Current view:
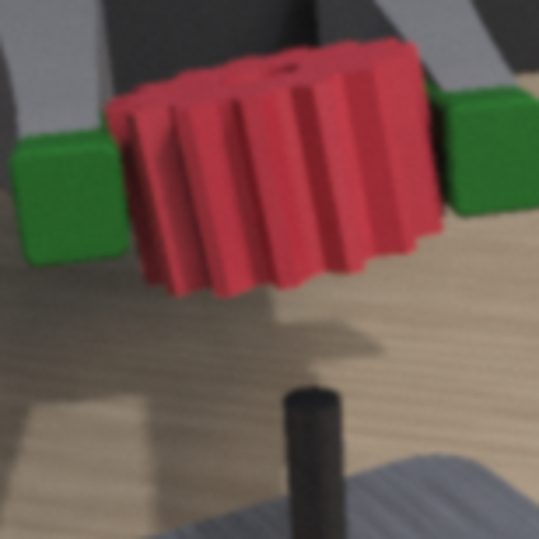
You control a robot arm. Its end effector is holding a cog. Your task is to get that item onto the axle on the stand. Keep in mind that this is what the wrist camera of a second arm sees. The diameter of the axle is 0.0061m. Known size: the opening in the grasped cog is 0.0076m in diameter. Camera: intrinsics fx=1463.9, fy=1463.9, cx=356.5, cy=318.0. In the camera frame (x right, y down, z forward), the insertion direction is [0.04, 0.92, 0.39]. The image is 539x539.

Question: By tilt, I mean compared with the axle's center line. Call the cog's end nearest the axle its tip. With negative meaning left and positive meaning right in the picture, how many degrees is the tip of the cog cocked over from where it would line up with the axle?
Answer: 8.2°
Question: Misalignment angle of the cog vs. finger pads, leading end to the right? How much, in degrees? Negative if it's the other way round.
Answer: 6.0
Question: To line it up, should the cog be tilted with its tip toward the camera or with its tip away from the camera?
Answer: Tilt it 6.1° with its tip away from the camera.
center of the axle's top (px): (312, 398)
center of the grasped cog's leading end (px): (295, 246)
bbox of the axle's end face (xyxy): [282, 385, 341, 412]
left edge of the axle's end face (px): (282, 400)
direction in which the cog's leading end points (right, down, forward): [0.18, 0.94, 0.30]
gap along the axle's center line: 17 mm
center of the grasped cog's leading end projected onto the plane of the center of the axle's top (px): (304, 402)
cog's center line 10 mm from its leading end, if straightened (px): (289, 145)
